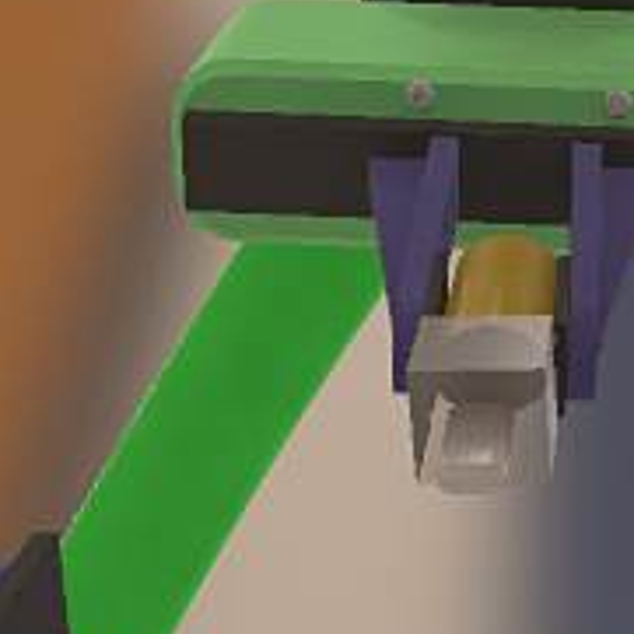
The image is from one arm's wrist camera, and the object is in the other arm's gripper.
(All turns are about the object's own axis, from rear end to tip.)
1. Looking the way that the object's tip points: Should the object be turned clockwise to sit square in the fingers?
no

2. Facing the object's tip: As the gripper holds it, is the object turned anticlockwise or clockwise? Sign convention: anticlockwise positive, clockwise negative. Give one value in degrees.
5
